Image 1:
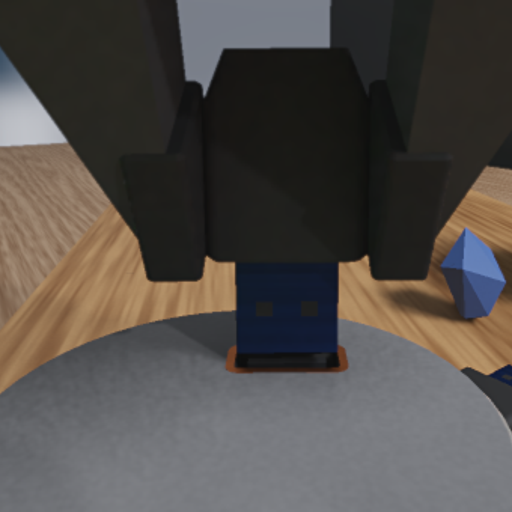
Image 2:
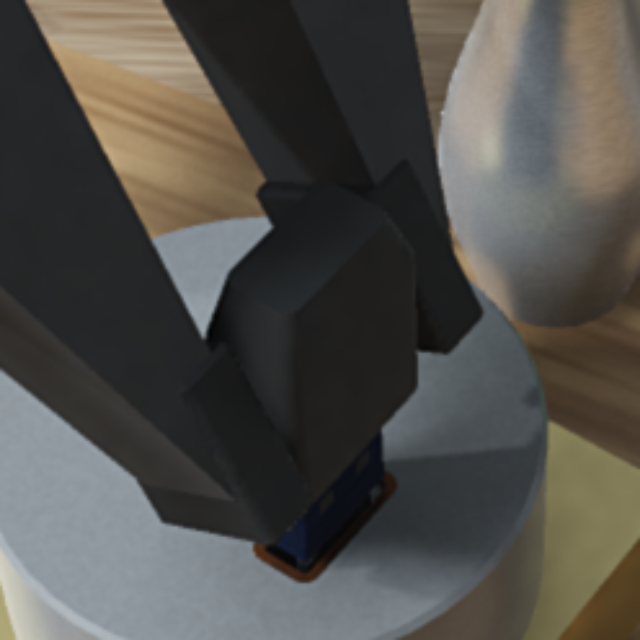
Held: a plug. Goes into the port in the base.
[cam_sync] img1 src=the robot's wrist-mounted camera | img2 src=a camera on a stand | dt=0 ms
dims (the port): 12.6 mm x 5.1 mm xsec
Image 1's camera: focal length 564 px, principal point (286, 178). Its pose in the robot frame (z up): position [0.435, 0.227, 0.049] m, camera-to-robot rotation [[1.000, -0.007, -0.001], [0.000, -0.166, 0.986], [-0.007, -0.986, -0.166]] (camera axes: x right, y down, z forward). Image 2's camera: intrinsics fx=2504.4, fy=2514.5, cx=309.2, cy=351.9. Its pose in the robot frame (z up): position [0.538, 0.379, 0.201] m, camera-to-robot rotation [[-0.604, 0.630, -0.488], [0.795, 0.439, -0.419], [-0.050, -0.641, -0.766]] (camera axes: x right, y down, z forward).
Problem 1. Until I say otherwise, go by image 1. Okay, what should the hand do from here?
It's lined up and straight, so guide it straight in.
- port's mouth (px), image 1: (286, 358)
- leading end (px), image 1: (287, 345)
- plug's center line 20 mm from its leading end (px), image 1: (286, 184)
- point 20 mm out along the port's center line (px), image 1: (285, 197)
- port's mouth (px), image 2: (325, 516)
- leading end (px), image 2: (327, 508)
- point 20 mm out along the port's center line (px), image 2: (315, 376)
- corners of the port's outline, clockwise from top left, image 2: (344, 458), (389, 483), (306, 576), (261, 549)
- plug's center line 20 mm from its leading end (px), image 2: (316, 368)
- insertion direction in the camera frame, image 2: [0.05, 0.64, 0.77]
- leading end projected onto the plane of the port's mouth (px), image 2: (327, 517)
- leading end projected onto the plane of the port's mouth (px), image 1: (287, 356)
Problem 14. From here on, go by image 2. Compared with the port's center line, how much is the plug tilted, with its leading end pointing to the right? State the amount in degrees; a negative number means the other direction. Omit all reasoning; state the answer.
0
